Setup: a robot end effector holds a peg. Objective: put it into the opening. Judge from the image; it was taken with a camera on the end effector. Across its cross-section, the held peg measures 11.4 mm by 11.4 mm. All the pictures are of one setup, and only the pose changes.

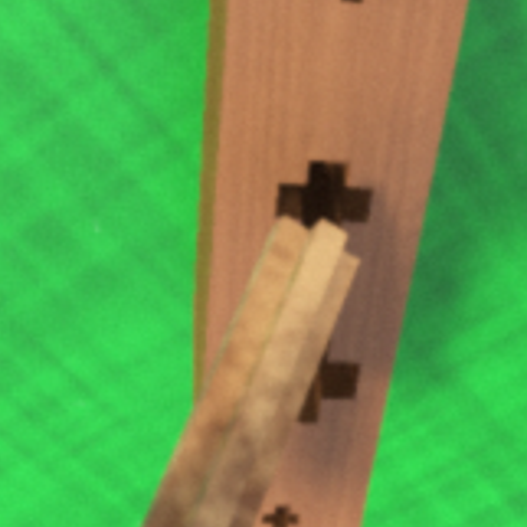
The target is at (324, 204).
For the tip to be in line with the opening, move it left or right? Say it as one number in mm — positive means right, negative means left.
1.8
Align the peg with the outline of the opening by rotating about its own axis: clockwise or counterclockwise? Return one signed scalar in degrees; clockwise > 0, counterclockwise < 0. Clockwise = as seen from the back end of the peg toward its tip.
-22.4
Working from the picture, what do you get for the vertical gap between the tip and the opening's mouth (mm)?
12.0 mm

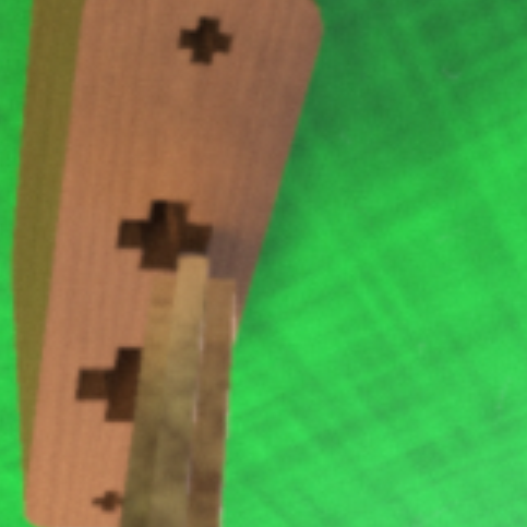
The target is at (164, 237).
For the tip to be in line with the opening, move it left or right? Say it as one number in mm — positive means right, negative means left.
-2.9
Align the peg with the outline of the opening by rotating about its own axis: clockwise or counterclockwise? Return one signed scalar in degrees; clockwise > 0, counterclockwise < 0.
11.9
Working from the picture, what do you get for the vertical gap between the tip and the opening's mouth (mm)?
7.9 mm

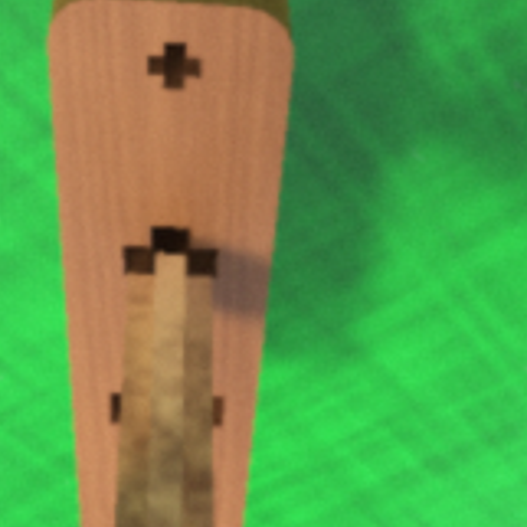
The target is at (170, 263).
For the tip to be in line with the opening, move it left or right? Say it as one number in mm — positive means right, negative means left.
0.0
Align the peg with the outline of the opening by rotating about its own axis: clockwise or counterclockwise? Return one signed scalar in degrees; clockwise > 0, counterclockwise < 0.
0.0
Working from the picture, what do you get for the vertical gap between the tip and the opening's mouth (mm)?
4.7 mm

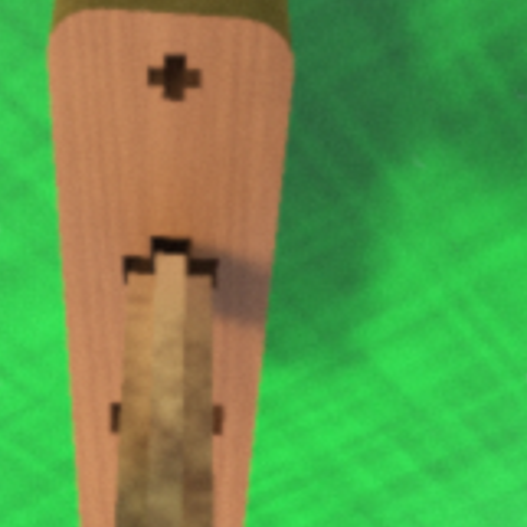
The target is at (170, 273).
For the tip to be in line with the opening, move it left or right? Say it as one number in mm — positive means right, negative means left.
0.0
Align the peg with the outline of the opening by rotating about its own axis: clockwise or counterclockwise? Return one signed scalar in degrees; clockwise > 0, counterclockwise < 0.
0.0
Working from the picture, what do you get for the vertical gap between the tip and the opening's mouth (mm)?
3.4 mm

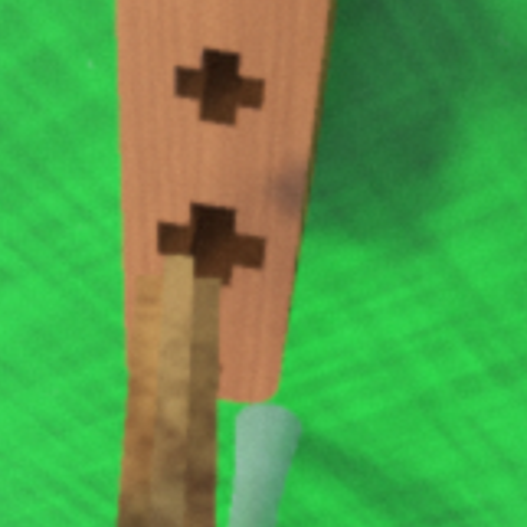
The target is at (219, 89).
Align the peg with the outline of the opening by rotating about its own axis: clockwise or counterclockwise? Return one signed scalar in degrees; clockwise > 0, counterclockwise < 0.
0.0
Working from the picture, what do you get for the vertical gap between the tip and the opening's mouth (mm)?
29.7 mm

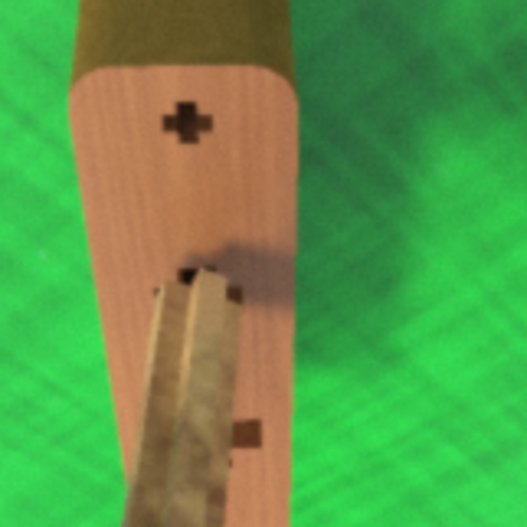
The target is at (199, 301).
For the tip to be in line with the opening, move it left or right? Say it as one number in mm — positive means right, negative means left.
0.0
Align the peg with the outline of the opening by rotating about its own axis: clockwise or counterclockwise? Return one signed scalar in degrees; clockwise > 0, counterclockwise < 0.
-23.6
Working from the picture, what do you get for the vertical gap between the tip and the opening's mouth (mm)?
7.4 mm

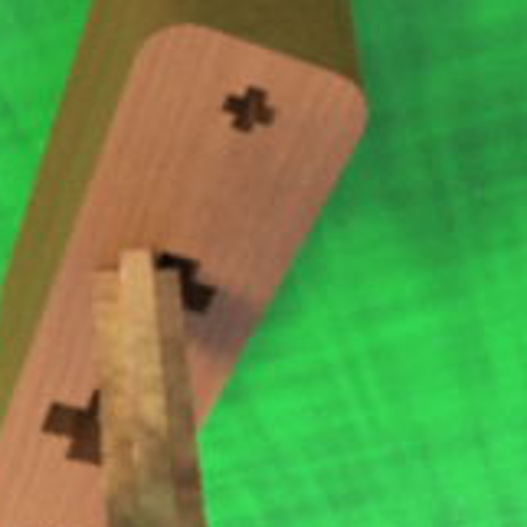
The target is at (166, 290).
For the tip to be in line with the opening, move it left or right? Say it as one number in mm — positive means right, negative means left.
4.3
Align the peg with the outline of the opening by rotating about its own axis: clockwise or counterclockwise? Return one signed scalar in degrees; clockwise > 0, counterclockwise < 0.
17.5
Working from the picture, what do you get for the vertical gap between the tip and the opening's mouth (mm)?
0.7 mm

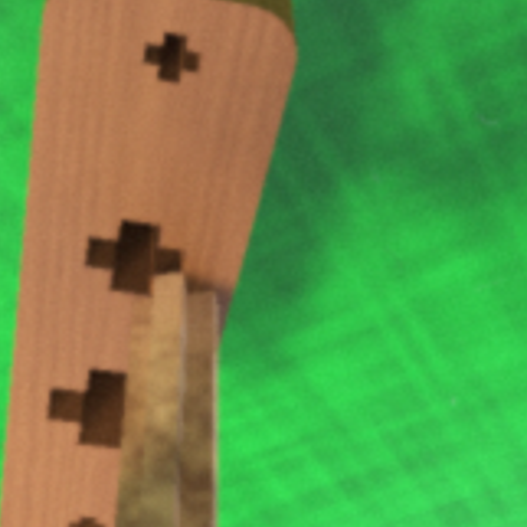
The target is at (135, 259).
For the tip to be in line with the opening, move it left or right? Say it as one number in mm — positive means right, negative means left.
-5.8
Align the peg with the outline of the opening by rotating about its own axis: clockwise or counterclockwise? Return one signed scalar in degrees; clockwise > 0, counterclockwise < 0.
19.2
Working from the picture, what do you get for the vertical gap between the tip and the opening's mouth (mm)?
0.6 mm
